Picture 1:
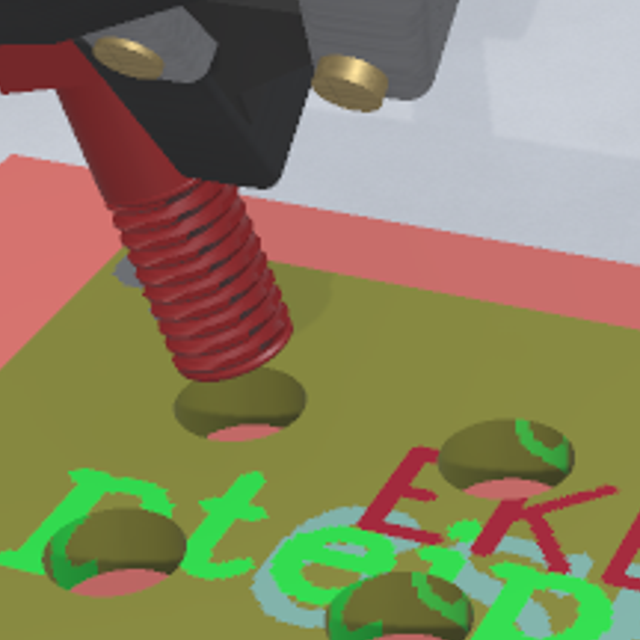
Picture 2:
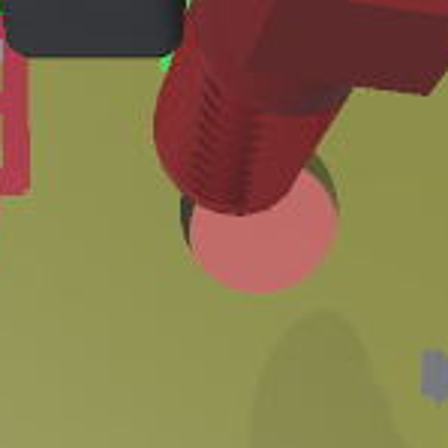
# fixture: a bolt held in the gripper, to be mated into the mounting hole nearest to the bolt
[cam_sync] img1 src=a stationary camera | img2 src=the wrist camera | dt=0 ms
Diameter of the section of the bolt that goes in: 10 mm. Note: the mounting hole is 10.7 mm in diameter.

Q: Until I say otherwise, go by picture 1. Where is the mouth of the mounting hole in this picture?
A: (240, 402)
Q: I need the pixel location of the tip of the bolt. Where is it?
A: (236, 349)
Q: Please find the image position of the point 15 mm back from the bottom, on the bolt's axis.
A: (166, 184)
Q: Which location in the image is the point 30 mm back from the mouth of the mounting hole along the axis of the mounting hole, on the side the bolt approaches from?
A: (205, 68)
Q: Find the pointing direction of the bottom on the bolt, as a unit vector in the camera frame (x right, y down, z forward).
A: [0.30, 0.83, 0.48]
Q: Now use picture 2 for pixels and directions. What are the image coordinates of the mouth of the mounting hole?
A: (259, 210)
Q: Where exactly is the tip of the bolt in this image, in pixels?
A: (228, 138)
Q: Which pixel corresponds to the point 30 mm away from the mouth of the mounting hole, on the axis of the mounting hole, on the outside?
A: (219, 27)
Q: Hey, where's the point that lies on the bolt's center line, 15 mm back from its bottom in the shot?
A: (279, 31)
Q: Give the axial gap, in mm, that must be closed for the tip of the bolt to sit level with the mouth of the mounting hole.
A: 7.0 mm
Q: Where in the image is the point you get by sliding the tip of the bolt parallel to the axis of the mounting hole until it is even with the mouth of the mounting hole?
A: (236, 173)
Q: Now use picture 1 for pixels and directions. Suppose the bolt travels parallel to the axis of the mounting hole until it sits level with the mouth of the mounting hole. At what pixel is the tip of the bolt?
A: (244, 422)
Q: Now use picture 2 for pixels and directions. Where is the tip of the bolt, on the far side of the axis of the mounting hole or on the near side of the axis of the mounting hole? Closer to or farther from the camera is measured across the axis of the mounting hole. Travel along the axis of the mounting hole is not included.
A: far side
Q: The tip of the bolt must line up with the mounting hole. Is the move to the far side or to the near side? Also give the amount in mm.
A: near side, 2.7 mm
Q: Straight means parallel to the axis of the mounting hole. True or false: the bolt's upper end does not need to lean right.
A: true
